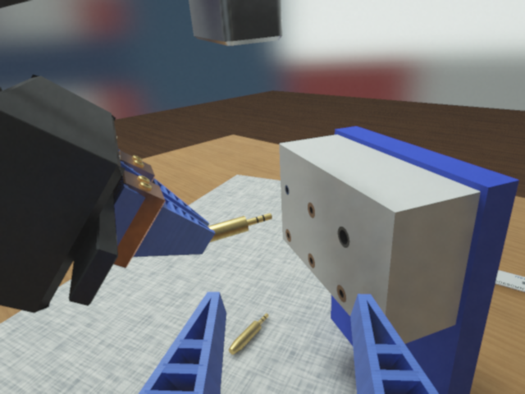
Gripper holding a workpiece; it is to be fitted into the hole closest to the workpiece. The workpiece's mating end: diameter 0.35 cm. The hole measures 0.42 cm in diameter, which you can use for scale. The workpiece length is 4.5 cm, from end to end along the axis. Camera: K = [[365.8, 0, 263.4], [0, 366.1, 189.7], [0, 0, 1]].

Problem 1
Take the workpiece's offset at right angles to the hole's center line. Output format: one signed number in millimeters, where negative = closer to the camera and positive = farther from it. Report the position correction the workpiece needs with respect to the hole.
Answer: -2.4
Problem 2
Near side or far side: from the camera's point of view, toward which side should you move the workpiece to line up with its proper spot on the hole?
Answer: Near side
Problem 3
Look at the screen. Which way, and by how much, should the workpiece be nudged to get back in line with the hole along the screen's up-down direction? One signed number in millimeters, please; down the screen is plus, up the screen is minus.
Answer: +1.5 mm
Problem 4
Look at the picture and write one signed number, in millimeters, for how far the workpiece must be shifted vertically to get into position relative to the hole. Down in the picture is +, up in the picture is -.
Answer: +1.5 mm
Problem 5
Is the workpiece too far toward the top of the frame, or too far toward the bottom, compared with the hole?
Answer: Too far toward the top
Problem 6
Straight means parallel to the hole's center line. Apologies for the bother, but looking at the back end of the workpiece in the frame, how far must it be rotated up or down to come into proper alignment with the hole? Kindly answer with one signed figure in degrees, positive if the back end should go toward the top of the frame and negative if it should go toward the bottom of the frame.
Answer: +4°
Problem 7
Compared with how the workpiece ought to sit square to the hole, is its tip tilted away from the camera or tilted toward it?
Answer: Toward it
